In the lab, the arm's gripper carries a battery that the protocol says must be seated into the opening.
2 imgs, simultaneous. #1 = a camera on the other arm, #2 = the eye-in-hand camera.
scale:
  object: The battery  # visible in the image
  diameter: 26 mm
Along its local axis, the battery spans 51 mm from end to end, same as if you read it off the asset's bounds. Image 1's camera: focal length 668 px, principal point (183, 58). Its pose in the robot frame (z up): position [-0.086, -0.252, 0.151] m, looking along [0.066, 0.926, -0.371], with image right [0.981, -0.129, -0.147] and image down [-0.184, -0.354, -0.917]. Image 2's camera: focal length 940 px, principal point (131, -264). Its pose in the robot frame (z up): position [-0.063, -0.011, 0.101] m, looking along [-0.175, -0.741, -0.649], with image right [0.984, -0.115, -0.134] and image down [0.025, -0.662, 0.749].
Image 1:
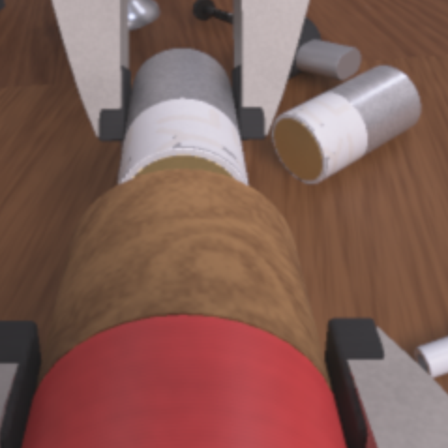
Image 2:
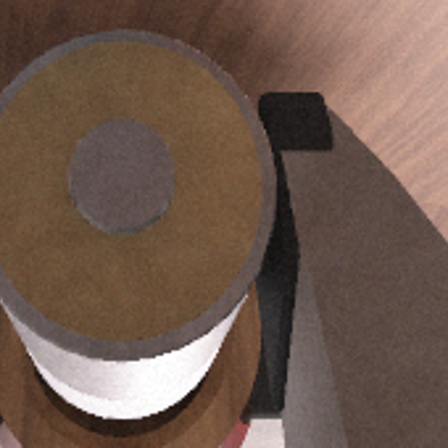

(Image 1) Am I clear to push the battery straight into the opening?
Yes. It's lined up and straight, so guide it straight in.
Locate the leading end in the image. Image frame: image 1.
(183, 207)
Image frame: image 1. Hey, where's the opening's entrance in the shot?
(182, 267)
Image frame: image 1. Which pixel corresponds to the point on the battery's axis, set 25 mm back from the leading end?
(182, 142)
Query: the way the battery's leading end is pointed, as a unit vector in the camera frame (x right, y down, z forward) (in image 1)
[0.01, 0.39, -0.92]
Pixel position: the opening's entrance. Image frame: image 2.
(121, 314)
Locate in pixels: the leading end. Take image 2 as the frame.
(123, 290)
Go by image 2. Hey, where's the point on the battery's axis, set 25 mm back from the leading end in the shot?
(122, 244)
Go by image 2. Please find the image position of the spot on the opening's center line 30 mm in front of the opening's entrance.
(121, 268)
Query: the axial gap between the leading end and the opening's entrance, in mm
16.8
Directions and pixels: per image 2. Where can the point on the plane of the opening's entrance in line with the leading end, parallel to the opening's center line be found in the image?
(123, 314)
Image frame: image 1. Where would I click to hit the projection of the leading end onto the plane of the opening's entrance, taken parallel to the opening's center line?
(183, 267)
